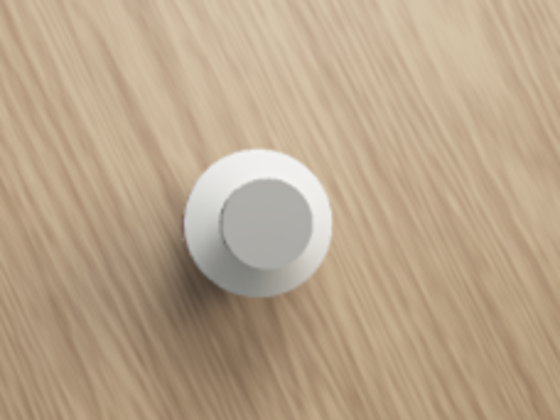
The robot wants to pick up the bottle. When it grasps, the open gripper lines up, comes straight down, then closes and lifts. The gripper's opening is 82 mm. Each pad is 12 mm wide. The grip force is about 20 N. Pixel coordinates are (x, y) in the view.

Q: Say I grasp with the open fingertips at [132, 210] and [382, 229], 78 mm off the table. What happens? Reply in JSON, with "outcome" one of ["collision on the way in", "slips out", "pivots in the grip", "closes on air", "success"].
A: {"outcome": "success"}
